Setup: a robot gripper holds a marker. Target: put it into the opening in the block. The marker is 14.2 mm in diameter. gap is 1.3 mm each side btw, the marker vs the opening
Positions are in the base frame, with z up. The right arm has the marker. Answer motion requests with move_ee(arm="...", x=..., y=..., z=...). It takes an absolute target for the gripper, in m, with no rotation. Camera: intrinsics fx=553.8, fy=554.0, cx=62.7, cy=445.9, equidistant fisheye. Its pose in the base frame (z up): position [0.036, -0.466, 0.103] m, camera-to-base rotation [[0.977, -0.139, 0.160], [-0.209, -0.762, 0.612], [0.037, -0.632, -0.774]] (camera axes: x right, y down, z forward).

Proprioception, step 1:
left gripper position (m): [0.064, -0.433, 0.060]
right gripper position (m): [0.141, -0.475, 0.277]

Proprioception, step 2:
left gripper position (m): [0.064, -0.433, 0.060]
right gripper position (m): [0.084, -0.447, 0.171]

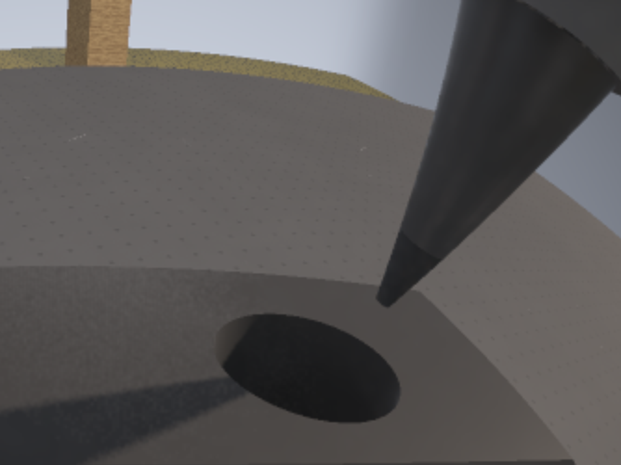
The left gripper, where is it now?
[0.064, -0.433, 0.060]

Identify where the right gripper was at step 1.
[0.141, -0.475, 0.277]

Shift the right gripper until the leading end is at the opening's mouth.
move_ee(arm="right", x=0.079, y=-0.447, z=0.165)
